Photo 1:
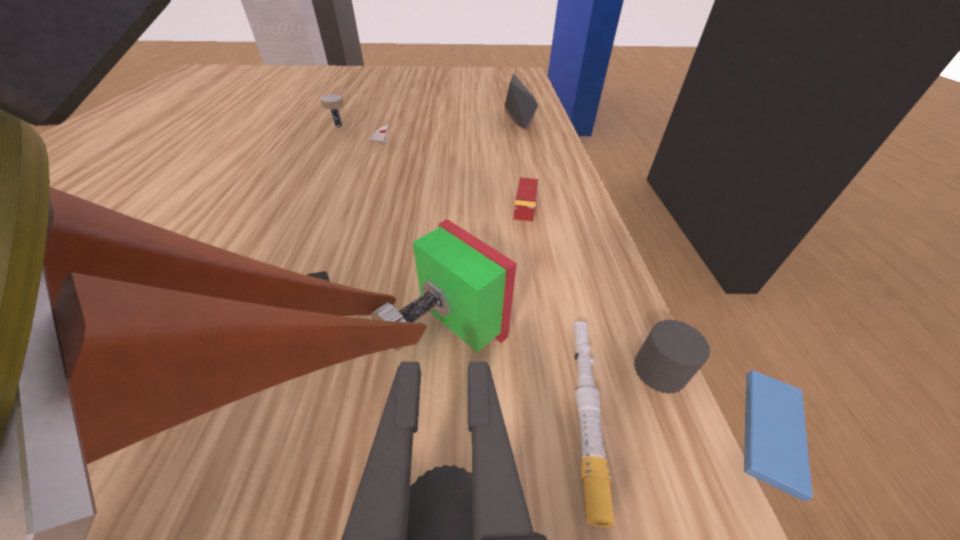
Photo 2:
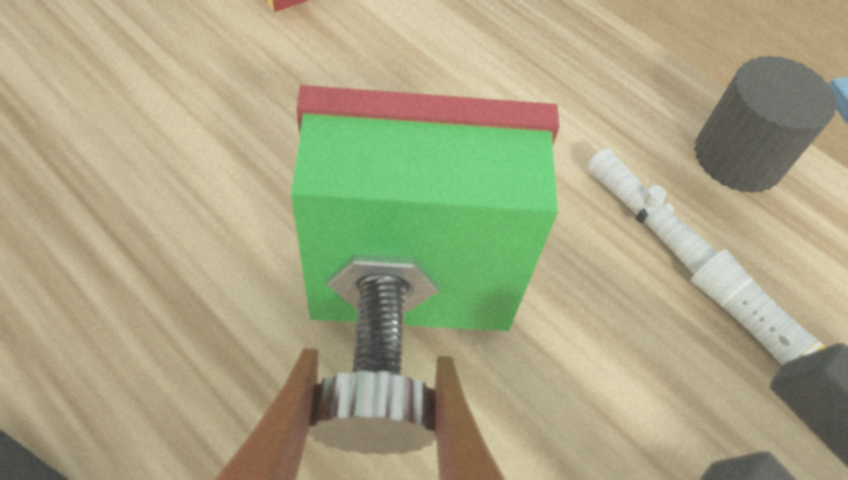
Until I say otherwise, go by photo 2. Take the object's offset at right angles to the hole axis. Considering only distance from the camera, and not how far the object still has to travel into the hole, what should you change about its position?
Move it farther from the camera

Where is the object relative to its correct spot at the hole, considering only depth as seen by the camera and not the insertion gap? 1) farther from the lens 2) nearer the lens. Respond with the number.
2

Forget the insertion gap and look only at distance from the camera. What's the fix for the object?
Move it away from the camera.
